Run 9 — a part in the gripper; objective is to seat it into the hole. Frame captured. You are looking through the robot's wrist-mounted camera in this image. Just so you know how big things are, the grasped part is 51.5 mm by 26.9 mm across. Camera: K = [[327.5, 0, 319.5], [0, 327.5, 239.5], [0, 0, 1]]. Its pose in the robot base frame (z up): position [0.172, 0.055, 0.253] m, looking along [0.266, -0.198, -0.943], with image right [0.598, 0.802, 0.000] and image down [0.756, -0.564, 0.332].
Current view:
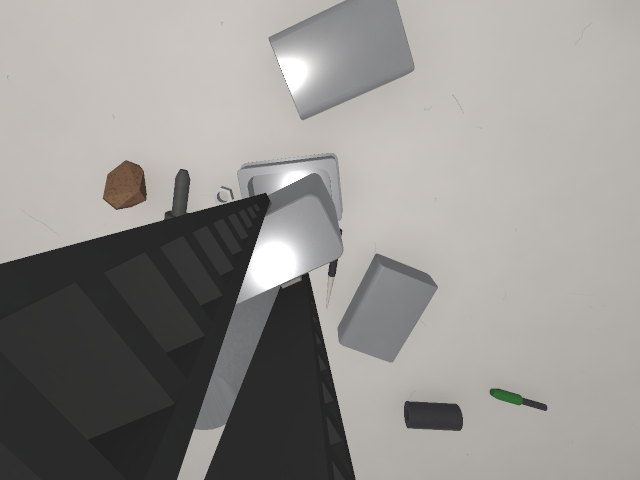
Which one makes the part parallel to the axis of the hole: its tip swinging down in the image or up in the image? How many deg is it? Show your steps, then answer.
Tip at (289, 210)
50 mm back along its center line: (279, 232)
If it were straight, that would be at (279, 236)
The difference has a component of 4.1 px up in the image
At about 2.09 px/mm, that's 4.1 / 2.09 = 2.0 mm
Its tail end leans asin(2.0 / 50) = 2° that way, so its tip points down in the image
=> Up, 2°
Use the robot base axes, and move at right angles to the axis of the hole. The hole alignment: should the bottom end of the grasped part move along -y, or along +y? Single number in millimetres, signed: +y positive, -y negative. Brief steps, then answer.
Move right ≈ -2.8 mm, along [0.60, 0.80, 0.00]
Move down in the image ≈ 0.1 mm, along [0.80, -0.60, 0.00]
y: -2.8 × 0.8 + 0.1 × -0.6 = -2.3 mm
=> -2.3
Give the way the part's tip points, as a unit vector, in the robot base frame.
[0.03, -0.02, -1.00]
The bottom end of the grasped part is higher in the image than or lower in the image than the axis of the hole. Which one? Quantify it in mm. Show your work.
Tip at (289, 210), hole at (290, 195)
Gap along the axis ≈ 41.5 mm
Pushed straight in, it lands at (294, 195)
Its miss has a component of 0.1 px up in the image
Scale that way ≈ 1.37 px/mm
Offset = 0.1 / 1.37 = 0.1 mm
=> Higher, 0.1 mm
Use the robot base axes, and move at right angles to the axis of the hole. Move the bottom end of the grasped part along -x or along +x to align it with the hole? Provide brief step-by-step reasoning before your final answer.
Move right ≈ -2.8 mm, along [0.60, 0.80, 0.00]
Move down in the image ≈ 0.1 mm, along [0.80, -0.60, 0.00]
x: -2.8 × 0.6 + 0.1 × 0.8 = -1.6 mm
=> -x
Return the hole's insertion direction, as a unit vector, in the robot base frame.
[0.00, 0.00, -1.00]
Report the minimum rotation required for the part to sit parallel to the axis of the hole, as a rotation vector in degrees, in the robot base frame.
[1, 2, 0]
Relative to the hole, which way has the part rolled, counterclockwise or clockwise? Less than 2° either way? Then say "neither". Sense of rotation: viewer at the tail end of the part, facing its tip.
Counterclockwise
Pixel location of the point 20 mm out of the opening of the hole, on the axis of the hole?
(288, 202)
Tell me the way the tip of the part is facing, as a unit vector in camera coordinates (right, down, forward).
[0.00, -0.29, 0.96]
